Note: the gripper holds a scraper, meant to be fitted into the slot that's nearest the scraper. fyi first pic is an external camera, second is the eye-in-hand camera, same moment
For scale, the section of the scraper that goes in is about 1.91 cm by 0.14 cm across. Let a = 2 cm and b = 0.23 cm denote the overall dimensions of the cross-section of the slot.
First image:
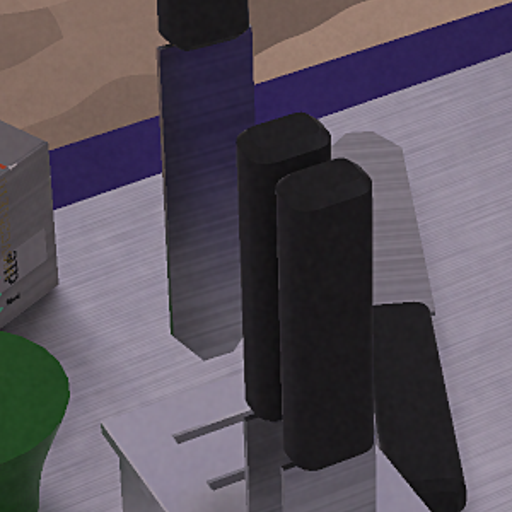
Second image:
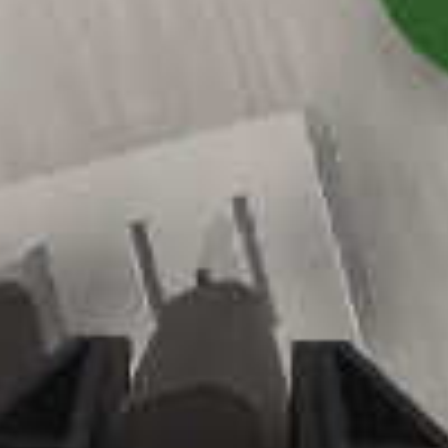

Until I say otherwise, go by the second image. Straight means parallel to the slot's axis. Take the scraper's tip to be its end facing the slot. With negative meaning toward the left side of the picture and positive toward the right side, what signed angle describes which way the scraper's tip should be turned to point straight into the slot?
+6°

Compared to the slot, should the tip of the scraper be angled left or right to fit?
Right.

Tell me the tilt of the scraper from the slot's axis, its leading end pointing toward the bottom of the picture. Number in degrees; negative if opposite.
-1

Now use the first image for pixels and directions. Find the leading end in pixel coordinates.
(217, 355)

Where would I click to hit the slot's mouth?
(221, 422)

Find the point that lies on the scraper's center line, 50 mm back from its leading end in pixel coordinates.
(208, 137)

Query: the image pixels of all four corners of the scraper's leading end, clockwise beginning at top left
(202, 359), (231, 350), (233, 351), (203, 360)

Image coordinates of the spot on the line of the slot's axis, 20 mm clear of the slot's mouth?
(218, 346)

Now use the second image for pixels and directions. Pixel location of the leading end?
(239, 275)

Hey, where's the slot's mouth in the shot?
(254, 263)

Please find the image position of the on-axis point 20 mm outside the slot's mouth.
(237, 278)

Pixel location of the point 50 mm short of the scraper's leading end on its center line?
(230, 328)

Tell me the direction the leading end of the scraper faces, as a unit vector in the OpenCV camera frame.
[0.02, 0.02, 1.00]

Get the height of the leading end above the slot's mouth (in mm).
17.7 mm

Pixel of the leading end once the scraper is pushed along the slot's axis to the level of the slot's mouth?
(253, 262)

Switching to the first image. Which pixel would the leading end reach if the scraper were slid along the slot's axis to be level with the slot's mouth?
(220, 423)
